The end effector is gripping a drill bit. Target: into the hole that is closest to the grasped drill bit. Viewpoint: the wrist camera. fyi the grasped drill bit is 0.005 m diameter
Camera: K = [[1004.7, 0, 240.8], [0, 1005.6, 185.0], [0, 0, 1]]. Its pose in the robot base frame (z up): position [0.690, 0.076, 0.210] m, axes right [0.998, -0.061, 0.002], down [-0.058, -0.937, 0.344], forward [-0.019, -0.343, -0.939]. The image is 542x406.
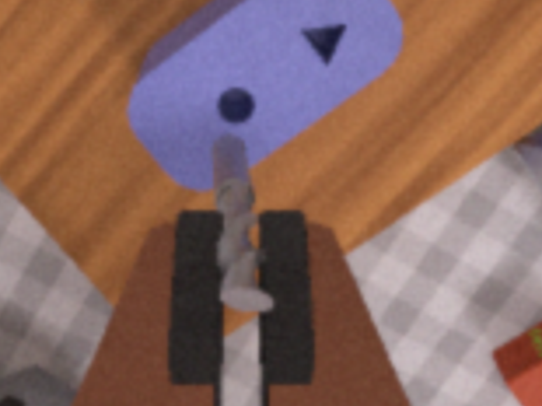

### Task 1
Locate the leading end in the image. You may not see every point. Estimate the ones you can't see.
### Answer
[228, 149]
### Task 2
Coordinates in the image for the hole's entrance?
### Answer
[236, 105]
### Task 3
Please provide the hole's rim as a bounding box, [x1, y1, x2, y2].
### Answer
[217, 87, 254, 123]
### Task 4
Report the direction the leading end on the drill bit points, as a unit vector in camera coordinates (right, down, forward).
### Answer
[-0.04, -0.27, 0.96]
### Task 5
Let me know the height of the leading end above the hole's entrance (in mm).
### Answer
20.9
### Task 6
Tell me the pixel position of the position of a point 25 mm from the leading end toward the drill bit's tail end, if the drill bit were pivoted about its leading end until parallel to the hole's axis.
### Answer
[226, 212]
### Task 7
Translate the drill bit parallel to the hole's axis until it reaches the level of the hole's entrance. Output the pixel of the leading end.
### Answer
[229, 110]
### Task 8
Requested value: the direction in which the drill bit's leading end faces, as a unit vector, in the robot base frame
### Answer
[-0.04, -0.08, -1.00]
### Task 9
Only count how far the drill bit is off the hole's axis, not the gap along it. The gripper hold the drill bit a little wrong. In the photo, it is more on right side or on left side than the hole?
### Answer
Left side
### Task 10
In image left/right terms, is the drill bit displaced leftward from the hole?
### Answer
Yes
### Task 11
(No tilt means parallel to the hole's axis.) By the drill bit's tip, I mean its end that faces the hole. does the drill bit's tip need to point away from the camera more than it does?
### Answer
no
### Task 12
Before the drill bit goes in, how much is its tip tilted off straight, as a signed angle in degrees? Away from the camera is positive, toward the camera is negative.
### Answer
+5°
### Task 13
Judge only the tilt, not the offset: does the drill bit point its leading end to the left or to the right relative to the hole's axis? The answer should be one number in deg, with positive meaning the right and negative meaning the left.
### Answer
-2
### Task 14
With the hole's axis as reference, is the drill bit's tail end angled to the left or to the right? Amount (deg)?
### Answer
2° right
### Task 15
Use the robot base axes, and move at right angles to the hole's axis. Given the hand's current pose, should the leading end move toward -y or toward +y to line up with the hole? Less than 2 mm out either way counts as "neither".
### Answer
neither
